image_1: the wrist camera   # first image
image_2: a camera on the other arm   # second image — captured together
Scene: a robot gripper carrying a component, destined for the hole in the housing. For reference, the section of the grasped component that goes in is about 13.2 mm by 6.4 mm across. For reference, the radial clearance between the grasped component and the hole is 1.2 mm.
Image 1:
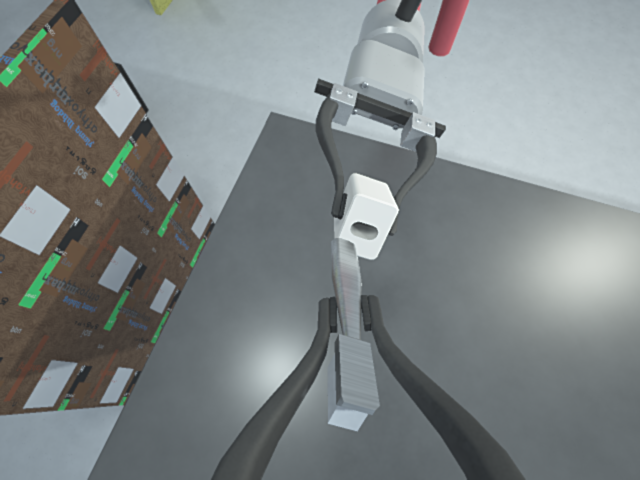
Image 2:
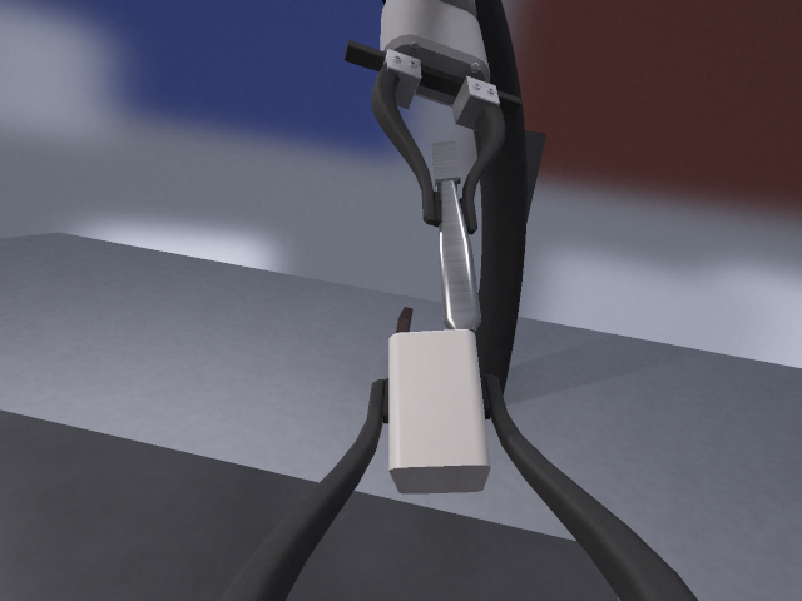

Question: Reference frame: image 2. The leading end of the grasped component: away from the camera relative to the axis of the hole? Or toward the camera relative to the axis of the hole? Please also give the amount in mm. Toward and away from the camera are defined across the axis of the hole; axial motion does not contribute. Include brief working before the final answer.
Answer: Image 2: leading end at [463, 332], hole at [434, 358]
Image 1: leading end at [343, 242], hole at [364, 231]
Let g be the gap along the axis, d the offset away from image 2's camera, and s the offset to the right in image 2
s ≈ 10.5 mm
In image 2 it looks 8.3 mm out along the axis: 0.9 g - 0.43 d + 0.02 s = 8.3
In image 1 it looks 3.6 mm out along the axis: 0.43 g + 0.74 d - 0.51 s = 3.6
Solving: g = 11.6 mm, d = 5.4 mm
Answer: Away, 5.4 mm

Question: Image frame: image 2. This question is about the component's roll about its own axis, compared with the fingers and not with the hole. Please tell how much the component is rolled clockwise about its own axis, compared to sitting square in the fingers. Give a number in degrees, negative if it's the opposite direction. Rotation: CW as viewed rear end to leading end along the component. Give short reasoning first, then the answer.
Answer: Across its leading end, its midline runs from [452, 332] to [475, 331]
Square in the fingers, that would run from [453, 330] to [473, 333]
So it's rolled about 25° clockwise
Answer: 25
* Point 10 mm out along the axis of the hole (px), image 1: [365, 239]
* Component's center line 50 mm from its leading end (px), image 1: [348, 299]
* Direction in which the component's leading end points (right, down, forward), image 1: [0.02, -0.44, 0.90]
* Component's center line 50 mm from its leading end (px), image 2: [452, 223]
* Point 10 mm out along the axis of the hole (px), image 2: [432, 331]
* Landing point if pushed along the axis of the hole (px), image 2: [466, 362]
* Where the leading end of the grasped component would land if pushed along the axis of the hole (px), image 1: [342, 232]
